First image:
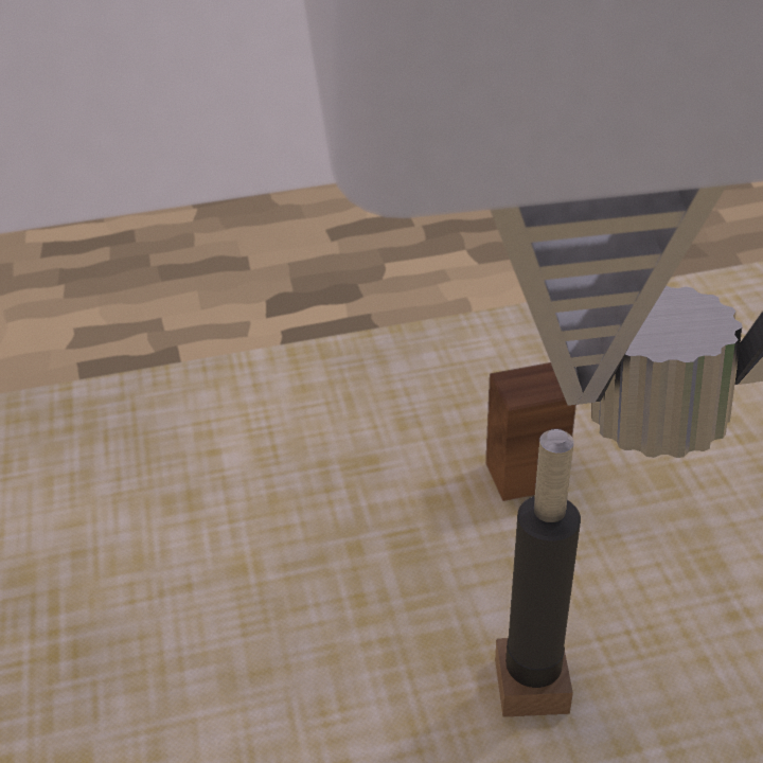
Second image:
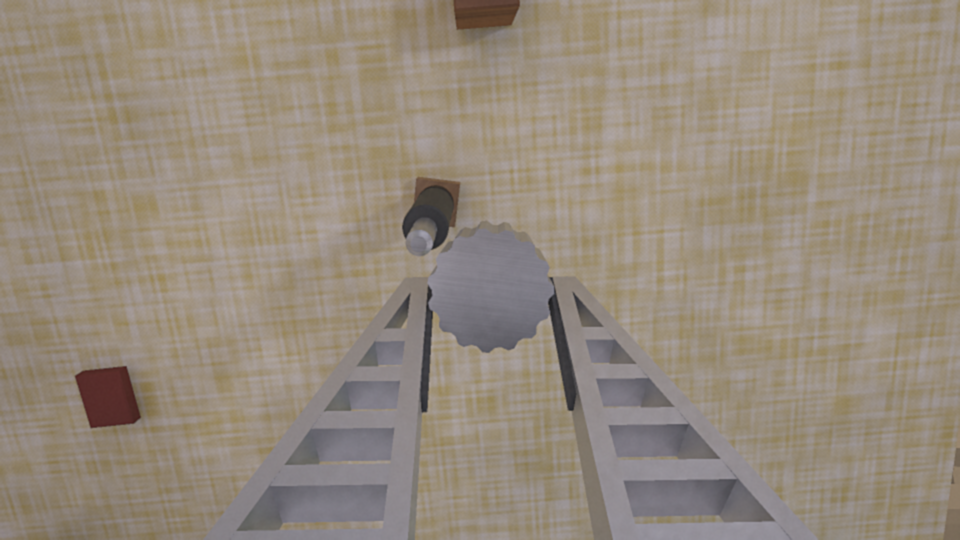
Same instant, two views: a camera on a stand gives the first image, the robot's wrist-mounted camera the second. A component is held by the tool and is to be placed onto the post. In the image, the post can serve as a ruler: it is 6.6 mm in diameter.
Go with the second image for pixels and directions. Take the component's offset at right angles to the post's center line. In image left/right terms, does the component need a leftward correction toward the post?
Yes
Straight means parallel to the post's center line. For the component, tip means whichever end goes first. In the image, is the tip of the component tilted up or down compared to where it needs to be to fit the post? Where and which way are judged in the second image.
down
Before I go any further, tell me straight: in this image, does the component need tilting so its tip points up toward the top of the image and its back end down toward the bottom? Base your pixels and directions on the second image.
Yes
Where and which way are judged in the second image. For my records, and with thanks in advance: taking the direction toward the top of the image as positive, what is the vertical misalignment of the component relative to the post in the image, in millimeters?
-5.6 mm
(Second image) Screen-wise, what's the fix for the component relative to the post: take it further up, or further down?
Take it further up on the screen.
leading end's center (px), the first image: (659, 414)
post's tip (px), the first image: (557, 436)
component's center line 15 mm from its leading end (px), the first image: (664, 348)
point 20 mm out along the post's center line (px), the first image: (565, 355)
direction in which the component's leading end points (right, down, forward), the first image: [0.09, 0.81, 0.58]
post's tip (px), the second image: (418, 244)
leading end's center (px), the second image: (491, 274)
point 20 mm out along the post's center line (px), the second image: (410, 263)
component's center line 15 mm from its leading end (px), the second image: (490, 286)
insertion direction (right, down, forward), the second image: [-0.02, -0.25, 0.97]
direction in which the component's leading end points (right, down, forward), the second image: [0.03, -0.17, 0.99]
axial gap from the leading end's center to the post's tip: 7.6 mm
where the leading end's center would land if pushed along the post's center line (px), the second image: (490, 266)
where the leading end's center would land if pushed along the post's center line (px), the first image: (653, 444)
